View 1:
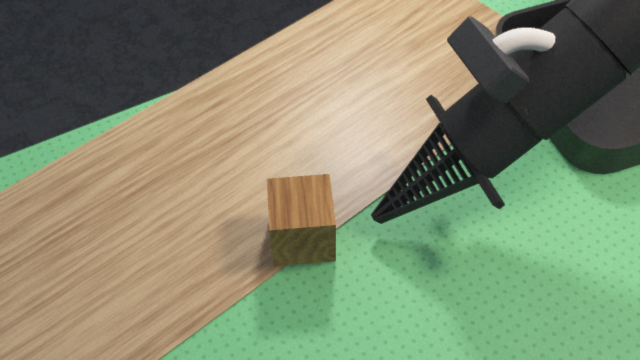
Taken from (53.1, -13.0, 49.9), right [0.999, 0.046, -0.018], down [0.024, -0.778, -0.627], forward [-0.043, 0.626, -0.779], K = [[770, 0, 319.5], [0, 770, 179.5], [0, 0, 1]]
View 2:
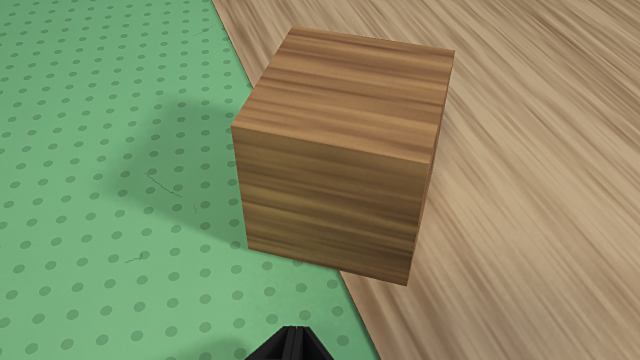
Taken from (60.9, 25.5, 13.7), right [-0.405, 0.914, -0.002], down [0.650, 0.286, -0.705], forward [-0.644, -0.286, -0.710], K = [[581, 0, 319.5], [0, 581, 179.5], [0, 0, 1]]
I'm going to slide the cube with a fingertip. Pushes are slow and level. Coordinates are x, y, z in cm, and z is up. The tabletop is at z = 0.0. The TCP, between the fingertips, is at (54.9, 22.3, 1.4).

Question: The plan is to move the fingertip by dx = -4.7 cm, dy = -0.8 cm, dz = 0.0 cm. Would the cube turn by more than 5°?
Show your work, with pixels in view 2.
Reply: The push goes from (296, 347) to (341, 201).
In view 2, it goes mostly up.
The center of mass is at (348, 152). Projected to the push's height, it's at (347, 177).
The push's line passes through the center of mass.
Pushing up, through the center of mass, slides it with almost no turn.
Answer: No
